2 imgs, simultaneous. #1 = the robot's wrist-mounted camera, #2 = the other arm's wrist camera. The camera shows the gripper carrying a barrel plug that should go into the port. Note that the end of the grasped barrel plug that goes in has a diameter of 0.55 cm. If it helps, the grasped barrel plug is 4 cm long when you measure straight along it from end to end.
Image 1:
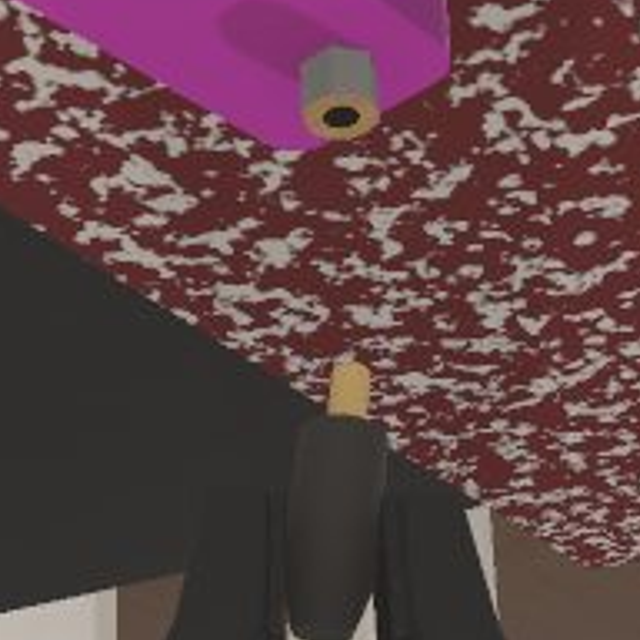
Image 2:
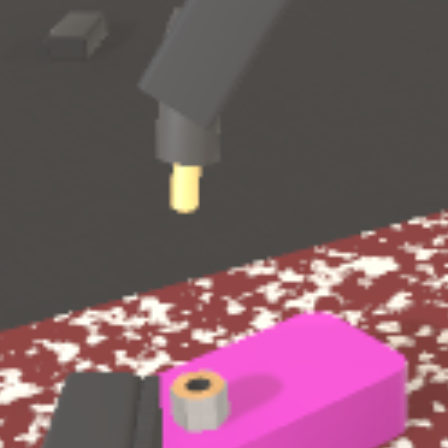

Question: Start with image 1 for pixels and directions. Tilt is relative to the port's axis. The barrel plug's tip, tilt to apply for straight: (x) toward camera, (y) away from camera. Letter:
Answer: x

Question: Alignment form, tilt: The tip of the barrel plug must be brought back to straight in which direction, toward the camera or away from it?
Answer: The tip must be brought back 8° toward the camera.

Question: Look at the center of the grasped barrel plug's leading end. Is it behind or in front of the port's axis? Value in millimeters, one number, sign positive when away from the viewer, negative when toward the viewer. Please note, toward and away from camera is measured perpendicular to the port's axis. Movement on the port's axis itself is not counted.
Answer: -0.9
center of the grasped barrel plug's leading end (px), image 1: (352, 368)
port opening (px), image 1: (341, 117)
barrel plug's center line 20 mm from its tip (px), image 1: (337, 494)
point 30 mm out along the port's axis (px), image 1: (348, 292)
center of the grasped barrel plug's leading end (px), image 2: (184, 209)
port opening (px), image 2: (198, 385)
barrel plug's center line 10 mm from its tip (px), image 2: (186, 162)
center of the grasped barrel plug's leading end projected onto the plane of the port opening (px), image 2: (202, 385)
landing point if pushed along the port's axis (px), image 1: (342, 113)

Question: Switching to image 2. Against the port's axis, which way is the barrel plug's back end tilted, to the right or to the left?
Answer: right
